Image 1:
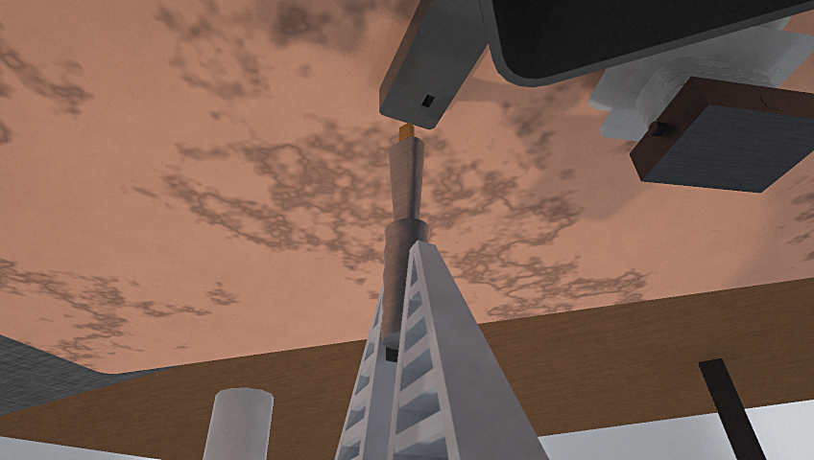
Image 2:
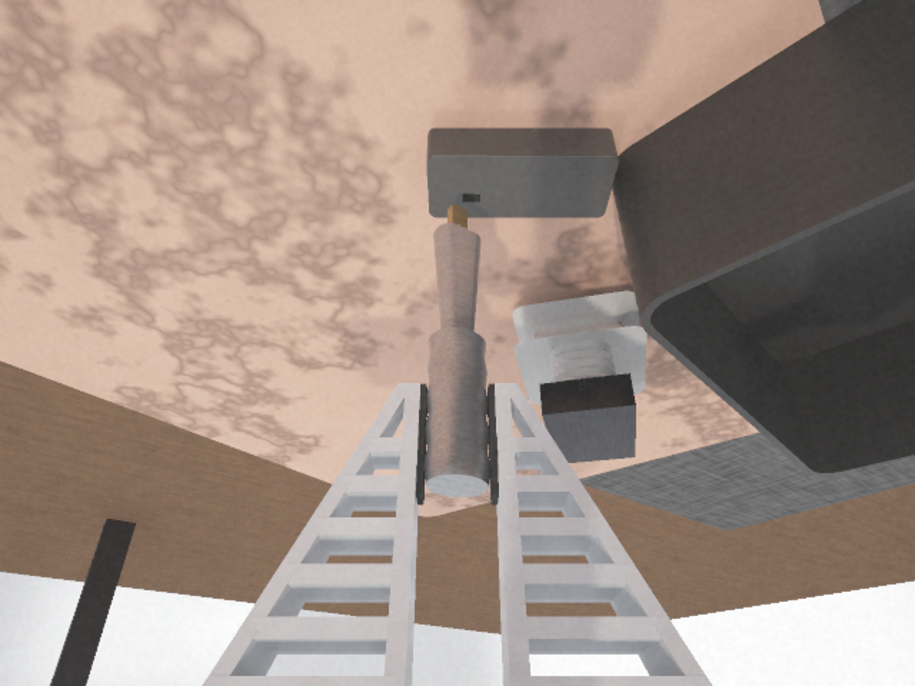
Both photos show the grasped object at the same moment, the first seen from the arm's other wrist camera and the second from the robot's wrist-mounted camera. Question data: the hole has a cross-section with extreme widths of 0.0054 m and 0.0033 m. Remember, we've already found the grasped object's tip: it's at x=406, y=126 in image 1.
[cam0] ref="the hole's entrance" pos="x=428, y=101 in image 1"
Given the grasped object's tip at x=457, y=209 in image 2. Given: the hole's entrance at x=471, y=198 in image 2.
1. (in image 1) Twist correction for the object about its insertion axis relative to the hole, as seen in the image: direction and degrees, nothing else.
counterclockwise 31°
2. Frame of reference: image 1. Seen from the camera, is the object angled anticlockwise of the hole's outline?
No
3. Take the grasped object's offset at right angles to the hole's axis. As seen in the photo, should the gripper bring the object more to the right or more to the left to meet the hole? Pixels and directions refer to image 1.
It should bring it more to the right.
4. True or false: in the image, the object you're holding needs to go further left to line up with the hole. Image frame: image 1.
False
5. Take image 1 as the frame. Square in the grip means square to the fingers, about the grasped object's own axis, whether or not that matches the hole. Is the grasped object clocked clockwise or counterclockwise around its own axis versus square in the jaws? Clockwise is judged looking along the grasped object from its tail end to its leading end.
Clockwise
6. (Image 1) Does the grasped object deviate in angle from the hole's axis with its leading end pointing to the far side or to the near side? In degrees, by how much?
Far side, 1°
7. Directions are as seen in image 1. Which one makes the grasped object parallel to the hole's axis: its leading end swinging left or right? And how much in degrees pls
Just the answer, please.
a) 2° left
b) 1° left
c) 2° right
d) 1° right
a
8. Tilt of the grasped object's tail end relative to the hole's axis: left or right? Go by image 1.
Left
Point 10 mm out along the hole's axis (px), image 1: x=429, y=119
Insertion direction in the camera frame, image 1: [-0.03, -0.82, 0.58]
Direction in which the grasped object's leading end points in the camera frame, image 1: [0.00, -0.81, 0.59]
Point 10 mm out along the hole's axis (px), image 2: x=471, y=221
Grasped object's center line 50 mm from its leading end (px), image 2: x=457, y=356
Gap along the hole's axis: 12.8 mm
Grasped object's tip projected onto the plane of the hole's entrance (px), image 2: x=457, y=178
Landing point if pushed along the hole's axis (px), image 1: x=405, y=103
